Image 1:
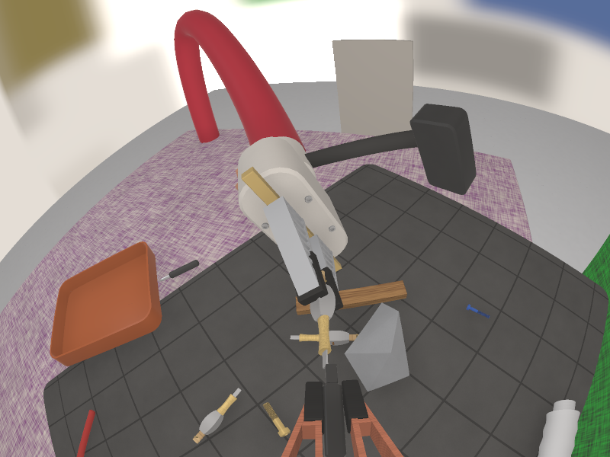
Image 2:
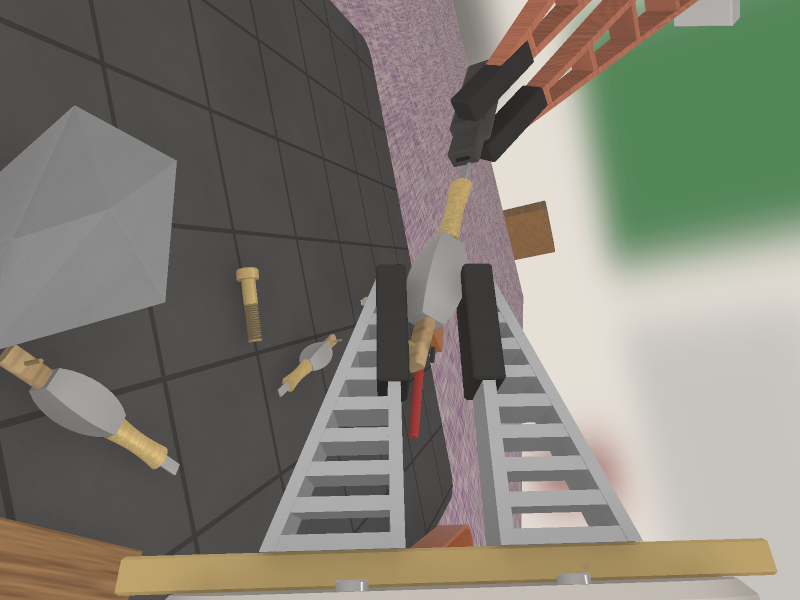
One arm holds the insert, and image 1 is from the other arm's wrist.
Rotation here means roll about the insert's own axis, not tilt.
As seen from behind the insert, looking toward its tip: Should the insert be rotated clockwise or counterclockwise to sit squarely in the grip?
counterclockwise
